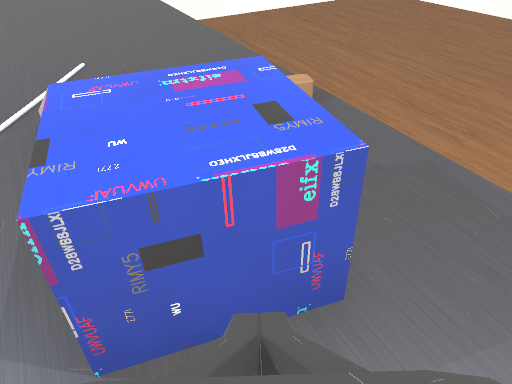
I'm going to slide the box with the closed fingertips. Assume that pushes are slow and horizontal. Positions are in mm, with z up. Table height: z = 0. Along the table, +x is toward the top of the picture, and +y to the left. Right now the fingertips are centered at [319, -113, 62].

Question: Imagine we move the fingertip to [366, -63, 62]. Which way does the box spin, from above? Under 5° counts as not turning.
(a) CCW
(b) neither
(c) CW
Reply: c
